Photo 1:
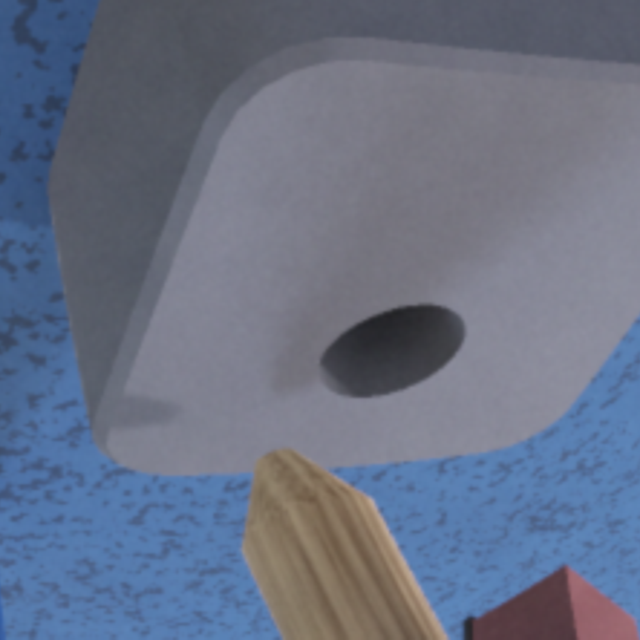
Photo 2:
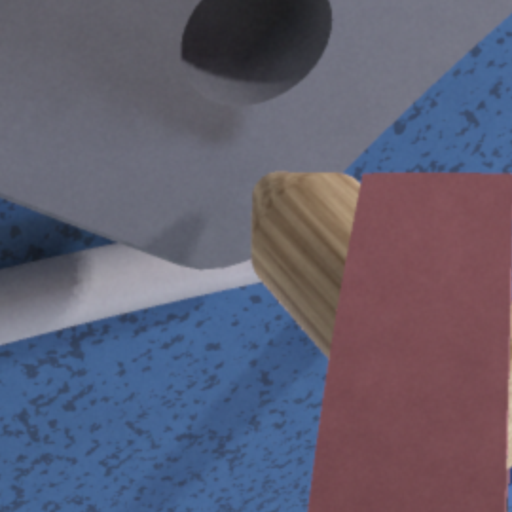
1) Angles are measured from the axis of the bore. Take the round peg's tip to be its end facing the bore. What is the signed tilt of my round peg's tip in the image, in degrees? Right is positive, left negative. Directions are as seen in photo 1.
-5°
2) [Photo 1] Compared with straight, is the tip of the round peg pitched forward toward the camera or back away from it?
The tip is pitched forward toward the camera.
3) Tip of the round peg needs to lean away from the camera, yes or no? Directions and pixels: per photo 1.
Yes
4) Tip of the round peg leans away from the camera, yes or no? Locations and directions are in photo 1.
No
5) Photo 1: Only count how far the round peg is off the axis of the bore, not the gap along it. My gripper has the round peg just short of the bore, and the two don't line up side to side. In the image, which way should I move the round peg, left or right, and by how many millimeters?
Right, 16 mm
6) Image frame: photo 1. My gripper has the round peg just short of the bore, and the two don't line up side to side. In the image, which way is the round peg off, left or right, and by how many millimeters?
Left, 16 mm
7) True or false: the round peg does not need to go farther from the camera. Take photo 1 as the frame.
True
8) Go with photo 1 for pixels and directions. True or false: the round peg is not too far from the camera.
False
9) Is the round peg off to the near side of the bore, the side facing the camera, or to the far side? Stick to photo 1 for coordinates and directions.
far
